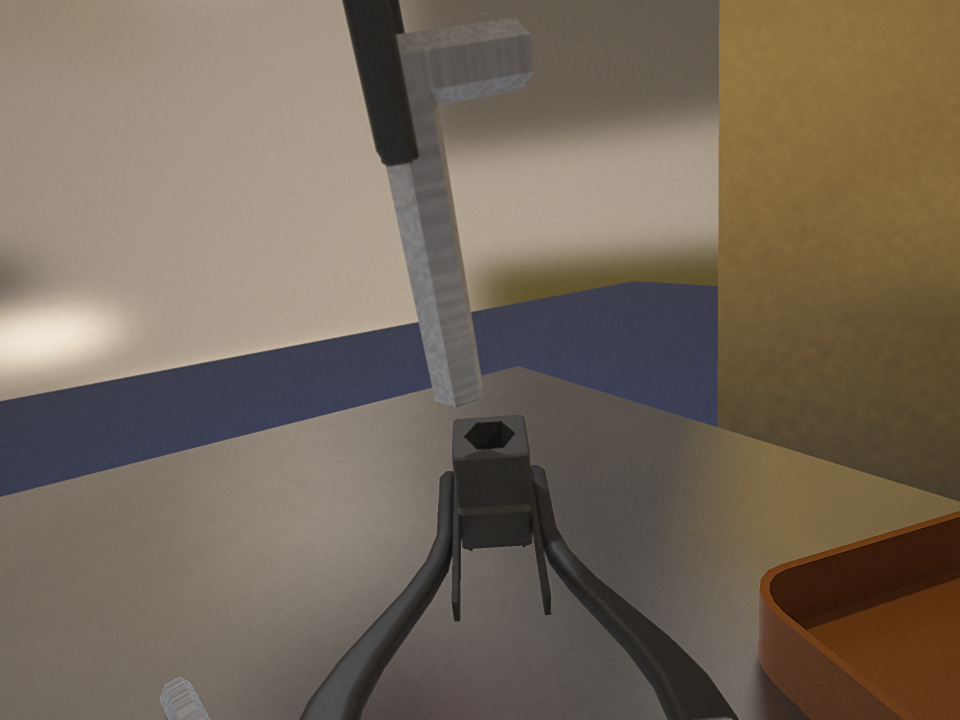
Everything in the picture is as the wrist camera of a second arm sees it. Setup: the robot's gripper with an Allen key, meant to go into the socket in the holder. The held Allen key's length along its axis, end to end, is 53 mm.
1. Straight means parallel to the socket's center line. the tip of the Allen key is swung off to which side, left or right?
right
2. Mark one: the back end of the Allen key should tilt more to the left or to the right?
right
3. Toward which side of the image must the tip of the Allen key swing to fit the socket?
Left
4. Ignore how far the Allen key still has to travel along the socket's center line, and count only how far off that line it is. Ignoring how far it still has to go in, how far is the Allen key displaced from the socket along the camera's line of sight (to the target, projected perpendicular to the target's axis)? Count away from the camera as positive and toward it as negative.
-3.2 mm
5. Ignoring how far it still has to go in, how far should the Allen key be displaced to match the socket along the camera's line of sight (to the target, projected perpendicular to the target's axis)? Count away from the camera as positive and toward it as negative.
+3.2 mm
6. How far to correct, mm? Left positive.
-4.6 mm
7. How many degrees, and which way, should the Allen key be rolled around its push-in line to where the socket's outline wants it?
23° clockwise.
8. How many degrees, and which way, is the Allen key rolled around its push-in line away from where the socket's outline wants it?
23° counterclockwise.
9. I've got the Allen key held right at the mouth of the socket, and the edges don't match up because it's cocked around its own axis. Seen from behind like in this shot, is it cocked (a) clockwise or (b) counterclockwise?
b
